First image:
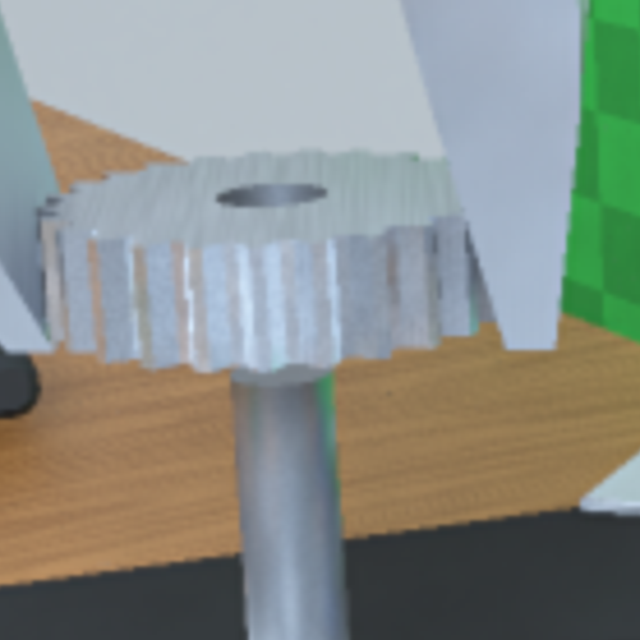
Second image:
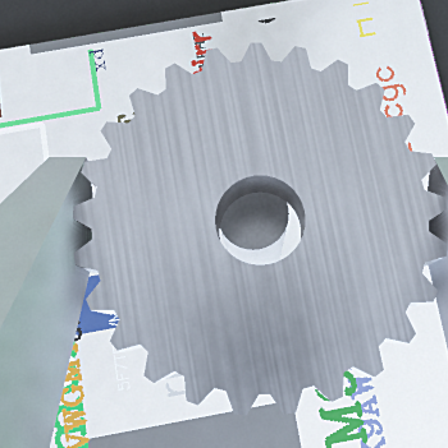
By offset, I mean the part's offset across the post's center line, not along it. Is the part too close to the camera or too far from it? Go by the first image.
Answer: Too close
